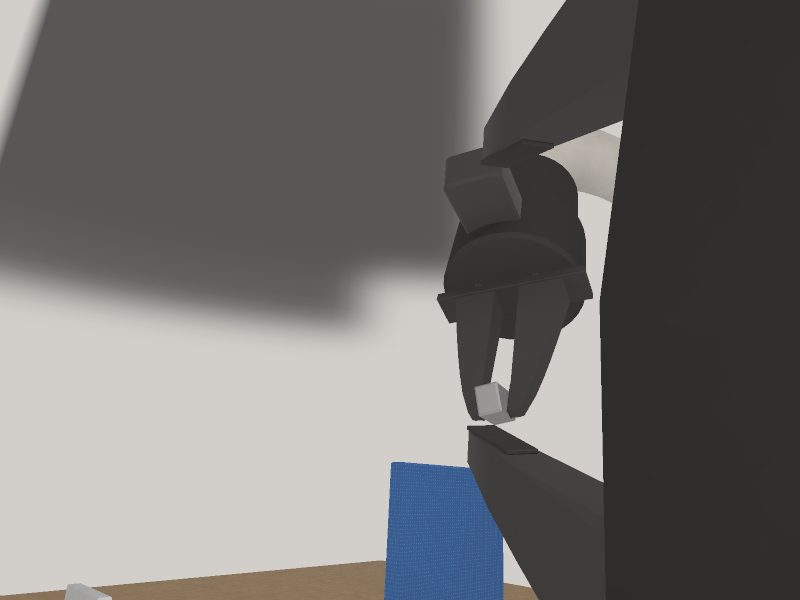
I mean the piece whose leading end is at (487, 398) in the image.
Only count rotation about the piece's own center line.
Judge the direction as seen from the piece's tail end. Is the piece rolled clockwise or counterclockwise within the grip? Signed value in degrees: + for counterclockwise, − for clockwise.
-8
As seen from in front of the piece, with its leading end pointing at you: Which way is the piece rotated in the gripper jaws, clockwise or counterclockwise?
counterclockwise
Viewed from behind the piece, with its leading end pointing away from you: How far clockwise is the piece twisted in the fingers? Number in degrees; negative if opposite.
8
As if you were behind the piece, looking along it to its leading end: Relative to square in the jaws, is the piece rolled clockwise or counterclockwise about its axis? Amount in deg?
clockwise, 8 deg
